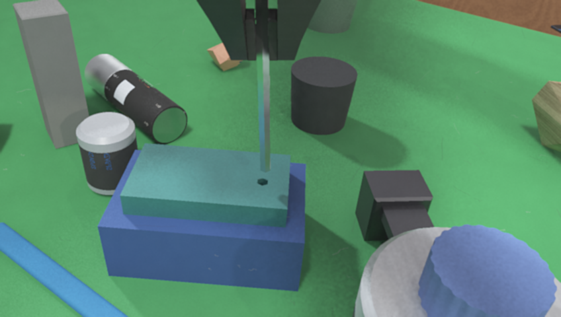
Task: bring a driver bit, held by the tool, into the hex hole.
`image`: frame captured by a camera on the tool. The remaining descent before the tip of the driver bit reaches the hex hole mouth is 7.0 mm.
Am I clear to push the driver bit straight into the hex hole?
Not yet. Tilt the driver bit's top 3° to the right and 8° away from the viewer, pivoting on its tip. Twist it 3° clockwise, as seen from its top. Shift the driver bit 0.7 mm to the left and 1.6 mm away from the viewer. Then push it straight in.
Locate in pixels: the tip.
[265, 169]
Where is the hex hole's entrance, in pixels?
[262, 181]
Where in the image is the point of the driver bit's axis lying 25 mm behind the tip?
[264, 112]
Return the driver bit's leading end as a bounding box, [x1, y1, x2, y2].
[260, 165, 270, 172]
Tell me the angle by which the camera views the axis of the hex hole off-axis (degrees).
50
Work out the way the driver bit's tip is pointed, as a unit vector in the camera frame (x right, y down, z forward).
[-0.01, 0.71, 0.70]
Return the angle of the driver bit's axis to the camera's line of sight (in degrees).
44
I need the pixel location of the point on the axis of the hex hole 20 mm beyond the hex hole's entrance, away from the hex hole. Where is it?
[265, 134]
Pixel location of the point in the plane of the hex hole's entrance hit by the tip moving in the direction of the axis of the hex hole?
[264, 184]
